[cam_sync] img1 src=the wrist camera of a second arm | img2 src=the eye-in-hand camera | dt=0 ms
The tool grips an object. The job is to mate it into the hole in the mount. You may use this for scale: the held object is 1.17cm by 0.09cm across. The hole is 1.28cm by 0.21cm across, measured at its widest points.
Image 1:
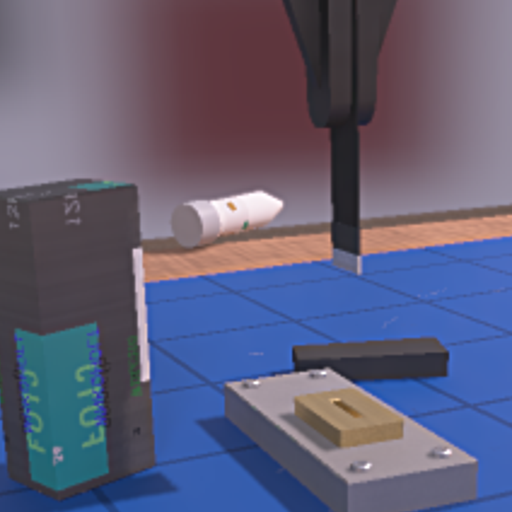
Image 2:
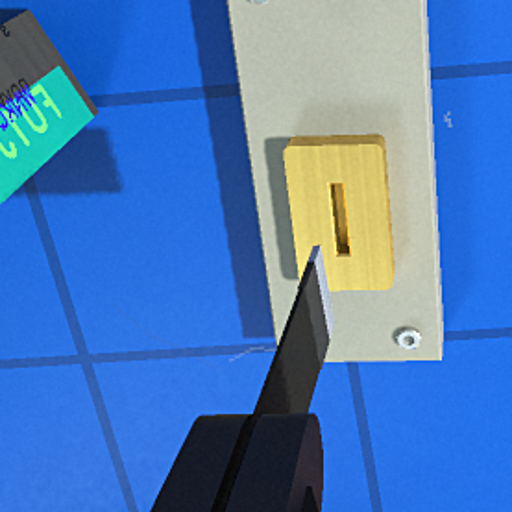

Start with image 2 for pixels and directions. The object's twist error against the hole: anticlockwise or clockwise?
The twist error is anticlockwise.
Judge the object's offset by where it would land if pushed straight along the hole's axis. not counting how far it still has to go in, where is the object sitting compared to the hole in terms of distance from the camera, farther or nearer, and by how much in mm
nearer, 6.7 mm
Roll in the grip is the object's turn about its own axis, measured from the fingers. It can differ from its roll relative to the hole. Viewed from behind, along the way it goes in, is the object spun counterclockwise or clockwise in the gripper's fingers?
counterclockwise
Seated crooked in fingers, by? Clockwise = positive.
-4°
